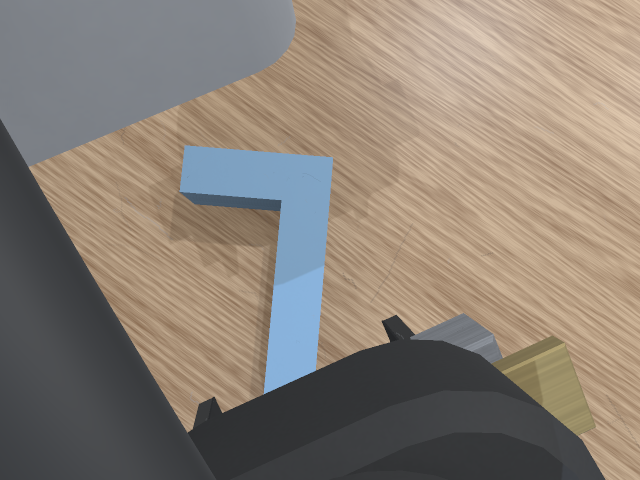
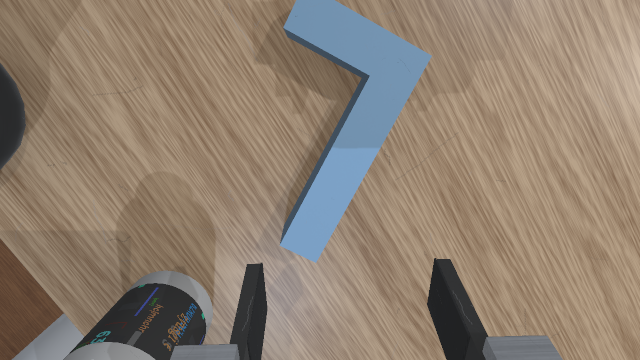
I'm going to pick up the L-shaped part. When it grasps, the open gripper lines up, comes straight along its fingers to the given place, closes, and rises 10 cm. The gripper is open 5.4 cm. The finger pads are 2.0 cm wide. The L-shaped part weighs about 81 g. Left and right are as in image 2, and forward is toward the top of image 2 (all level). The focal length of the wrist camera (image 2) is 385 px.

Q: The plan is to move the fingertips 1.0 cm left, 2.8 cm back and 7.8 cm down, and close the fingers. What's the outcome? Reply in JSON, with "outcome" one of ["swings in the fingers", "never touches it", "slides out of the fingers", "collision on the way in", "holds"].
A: {"outcome": "slides out of the fingers"}

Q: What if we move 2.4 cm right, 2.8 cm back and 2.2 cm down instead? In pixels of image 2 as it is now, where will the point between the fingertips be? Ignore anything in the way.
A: (401, 321)

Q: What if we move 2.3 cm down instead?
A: (342, 255)

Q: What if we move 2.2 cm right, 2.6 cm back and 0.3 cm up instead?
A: (411, 357)

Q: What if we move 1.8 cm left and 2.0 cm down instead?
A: (294, 258)

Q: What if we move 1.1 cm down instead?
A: (345, 269)

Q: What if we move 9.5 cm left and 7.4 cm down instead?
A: (147, 215)
